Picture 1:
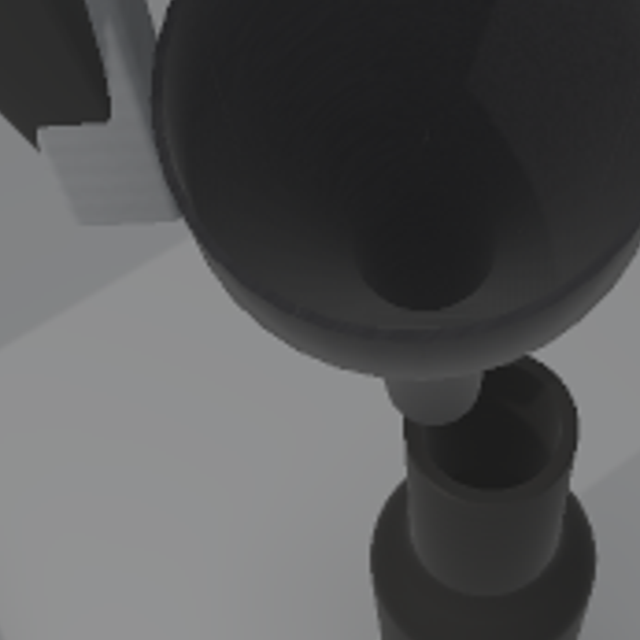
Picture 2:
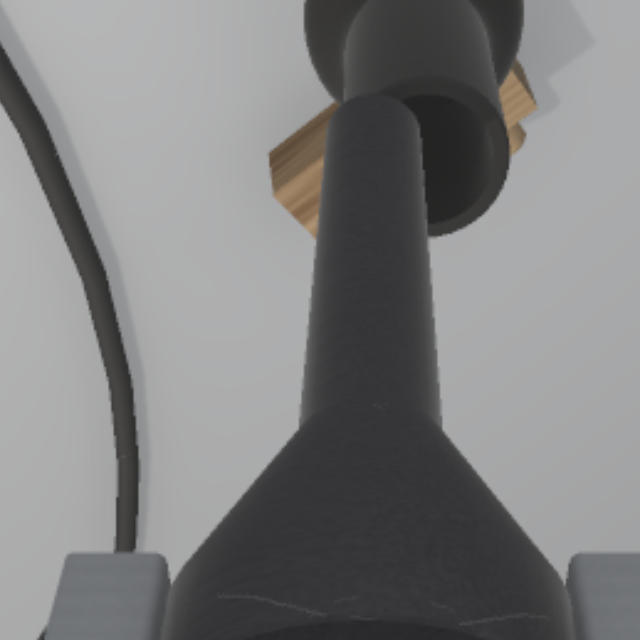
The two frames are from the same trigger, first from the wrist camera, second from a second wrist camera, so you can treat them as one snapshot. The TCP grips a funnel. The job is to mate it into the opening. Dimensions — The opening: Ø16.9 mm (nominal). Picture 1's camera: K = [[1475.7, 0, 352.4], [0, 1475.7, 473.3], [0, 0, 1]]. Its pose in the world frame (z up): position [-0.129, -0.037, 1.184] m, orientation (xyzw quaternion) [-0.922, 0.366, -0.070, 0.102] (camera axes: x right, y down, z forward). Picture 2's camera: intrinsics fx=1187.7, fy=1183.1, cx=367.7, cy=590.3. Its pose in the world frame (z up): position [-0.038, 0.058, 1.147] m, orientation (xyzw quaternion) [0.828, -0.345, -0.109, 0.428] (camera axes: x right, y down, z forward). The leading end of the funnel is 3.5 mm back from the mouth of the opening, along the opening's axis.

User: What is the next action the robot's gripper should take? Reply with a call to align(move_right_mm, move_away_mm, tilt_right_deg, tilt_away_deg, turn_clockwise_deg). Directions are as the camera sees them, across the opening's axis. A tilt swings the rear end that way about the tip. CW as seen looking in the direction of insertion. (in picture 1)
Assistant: align(7.0, -4.3, 0, 11, 0)
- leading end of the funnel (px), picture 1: [433, 379]
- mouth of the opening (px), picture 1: [491, 424]
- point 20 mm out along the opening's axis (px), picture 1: [495, 350]
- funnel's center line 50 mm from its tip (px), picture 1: [424, 239]
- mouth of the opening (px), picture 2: [426, 162]
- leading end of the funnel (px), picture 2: [373, 136]
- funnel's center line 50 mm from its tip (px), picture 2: [370, 449]
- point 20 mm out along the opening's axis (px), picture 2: [433, 238]
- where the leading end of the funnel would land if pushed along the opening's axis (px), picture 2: [373, 124]
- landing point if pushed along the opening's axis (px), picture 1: [433, 391]
